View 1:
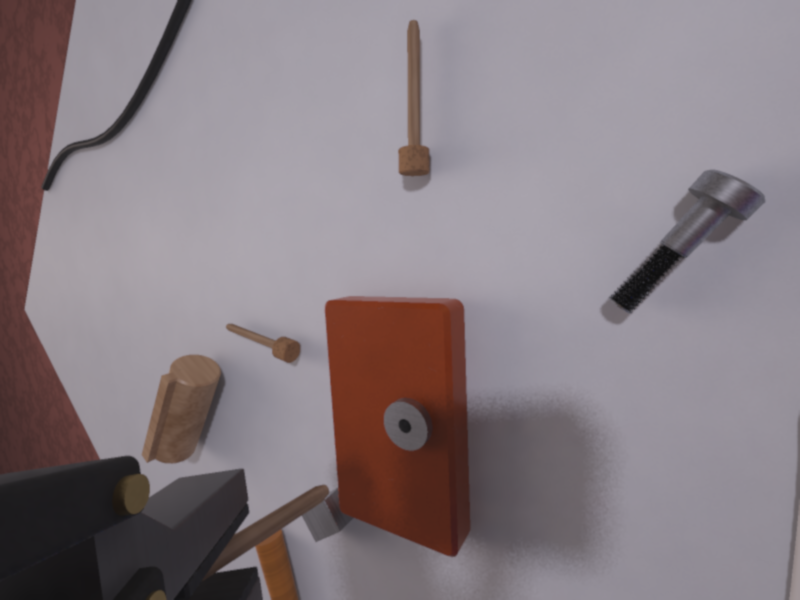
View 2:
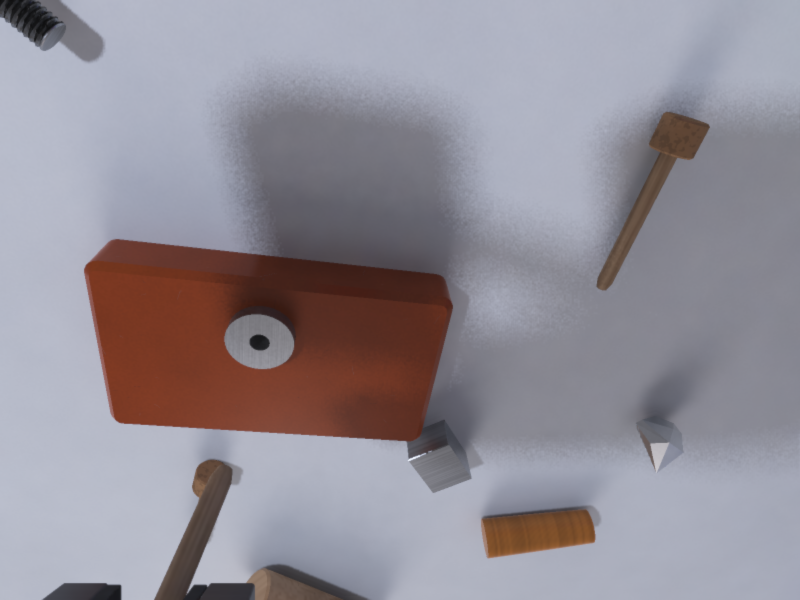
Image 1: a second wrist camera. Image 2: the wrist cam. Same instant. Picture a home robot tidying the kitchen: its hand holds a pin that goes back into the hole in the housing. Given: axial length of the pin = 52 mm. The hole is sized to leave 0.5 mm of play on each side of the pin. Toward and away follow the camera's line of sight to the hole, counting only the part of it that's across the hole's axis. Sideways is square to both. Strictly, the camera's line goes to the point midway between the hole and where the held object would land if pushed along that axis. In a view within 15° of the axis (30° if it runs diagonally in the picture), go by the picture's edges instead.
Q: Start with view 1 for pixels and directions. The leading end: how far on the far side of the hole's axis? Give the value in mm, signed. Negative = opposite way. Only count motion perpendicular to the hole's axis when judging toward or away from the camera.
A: 0.6
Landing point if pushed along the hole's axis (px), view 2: [259, 344]
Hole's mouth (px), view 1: [404, 426]
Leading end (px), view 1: [325, 490]
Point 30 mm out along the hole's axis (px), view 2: [237, 420]
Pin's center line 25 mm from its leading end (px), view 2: [173, 589]
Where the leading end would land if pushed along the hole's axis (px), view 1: [403, 426]
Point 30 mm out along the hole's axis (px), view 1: [356, 466]
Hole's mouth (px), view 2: [259, 342]
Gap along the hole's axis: 43.6 mm
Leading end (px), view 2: [225, 469]
